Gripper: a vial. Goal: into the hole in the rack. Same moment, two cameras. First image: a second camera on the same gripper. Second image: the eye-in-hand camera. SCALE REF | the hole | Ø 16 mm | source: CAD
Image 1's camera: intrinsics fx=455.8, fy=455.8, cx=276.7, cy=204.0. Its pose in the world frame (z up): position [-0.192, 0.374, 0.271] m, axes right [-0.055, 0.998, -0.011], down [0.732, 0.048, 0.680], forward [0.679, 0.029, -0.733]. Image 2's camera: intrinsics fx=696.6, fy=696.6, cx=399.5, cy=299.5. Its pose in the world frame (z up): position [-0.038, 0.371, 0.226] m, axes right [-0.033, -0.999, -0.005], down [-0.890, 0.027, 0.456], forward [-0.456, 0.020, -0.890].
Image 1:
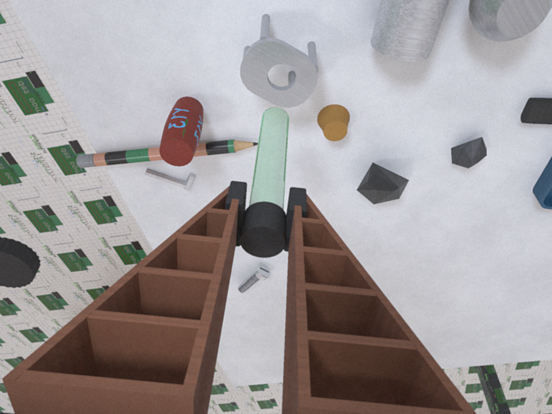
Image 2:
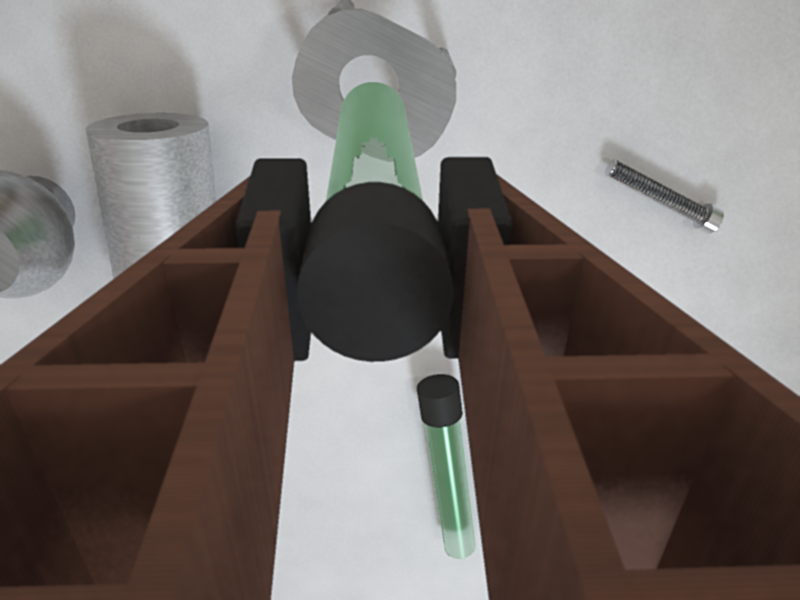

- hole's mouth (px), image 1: (281, 77)
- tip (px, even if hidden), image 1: (275, 118)
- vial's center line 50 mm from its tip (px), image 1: (268, 182)
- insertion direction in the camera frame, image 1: [0.01, -0.68, 0.73]
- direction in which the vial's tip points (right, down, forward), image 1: [0.05, -0.67, 0.74]
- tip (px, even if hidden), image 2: (373, 114)
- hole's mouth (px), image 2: (368, 87)
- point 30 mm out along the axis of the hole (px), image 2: (362, 111)
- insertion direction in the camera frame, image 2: [0.01, -0.46, 0.89]
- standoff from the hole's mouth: 4.0 cm
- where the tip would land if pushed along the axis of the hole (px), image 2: (379, 80)
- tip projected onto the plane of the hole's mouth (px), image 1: (276, 79)

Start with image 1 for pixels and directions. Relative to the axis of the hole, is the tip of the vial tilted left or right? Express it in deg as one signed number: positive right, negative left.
2

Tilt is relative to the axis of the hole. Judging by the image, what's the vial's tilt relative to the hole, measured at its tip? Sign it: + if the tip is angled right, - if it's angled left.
2°

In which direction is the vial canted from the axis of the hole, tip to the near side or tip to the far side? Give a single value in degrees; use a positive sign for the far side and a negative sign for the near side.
1

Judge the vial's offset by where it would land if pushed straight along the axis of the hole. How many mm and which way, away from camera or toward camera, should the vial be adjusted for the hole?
1 mm toward the camera.

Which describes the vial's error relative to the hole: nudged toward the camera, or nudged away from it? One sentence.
It's nudged away from the camera.

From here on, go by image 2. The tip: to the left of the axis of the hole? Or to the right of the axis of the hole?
right

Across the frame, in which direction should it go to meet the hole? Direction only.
left
